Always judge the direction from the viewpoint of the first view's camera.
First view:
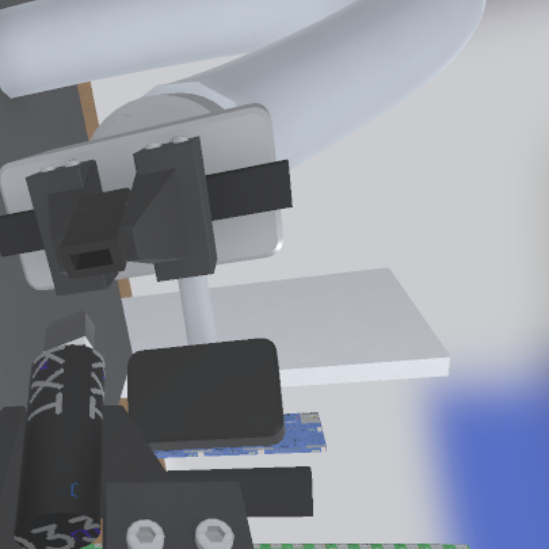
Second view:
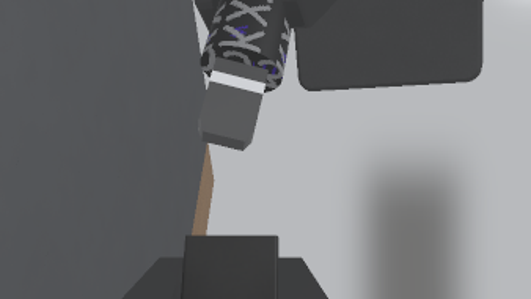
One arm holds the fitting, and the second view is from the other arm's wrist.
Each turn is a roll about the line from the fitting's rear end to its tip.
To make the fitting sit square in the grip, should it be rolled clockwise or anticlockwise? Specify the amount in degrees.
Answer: clockwise, 26 deg

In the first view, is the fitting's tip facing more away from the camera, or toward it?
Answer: away
